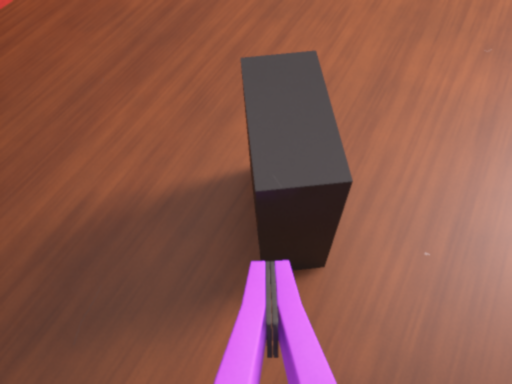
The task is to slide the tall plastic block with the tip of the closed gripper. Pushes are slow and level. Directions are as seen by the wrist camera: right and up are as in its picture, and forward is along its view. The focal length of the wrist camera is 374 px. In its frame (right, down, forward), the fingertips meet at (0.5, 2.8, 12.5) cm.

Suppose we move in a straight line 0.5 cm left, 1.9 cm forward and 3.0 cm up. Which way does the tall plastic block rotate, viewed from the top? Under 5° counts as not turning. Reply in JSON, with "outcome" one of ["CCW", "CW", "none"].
{"outcome": "CW"}

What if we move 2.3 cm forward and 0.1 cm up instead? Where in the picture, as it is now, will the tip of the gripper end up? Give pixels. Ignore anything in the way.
(267, 260)

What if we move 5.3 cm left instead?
(112, 276)

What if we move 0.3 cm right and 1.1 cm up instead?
(278, 242)

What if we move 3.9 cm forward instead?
(266, 256)

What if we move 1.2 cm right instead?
(306, 276)

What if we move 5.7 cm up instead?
(270, 107)

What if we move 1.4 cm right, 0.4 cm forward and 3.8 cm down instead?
(309, 383)

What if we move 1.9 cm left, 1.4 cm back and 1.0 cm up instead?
(208, 254)
